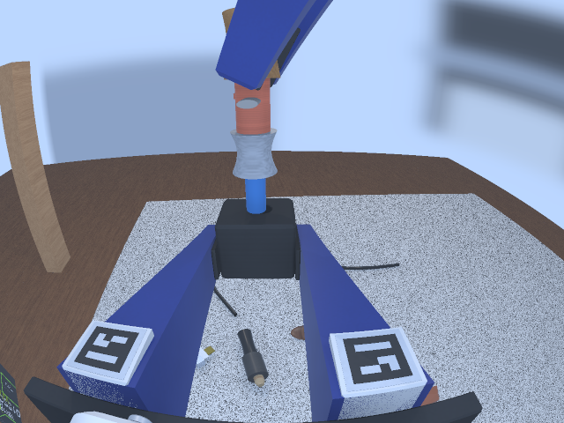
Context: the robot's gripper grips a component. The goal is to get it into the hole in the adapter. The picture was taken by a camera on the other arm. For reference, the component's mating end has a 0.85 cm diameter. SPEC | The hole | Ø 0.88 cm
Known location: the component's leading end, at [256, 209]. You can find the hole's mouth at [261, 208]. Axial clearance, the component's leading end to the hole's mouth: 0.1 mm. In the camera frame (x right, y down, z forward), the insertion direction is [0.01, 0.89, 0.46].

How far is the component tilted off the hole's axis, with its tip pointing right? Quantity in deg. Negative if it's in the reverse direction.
0.0
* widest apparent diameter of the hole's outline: 20 px
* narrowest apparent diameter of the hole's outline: 9 px
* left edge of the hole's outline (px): [252, 209]
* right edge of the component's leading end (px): [265, 209]
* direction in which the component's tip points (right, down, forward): [0.01, 0.89, 0.46]
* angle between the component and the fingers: 26.5 degrees
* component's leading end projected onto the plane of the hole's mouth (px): [256, 209]
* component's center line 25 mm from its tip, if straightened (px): [254, 153]
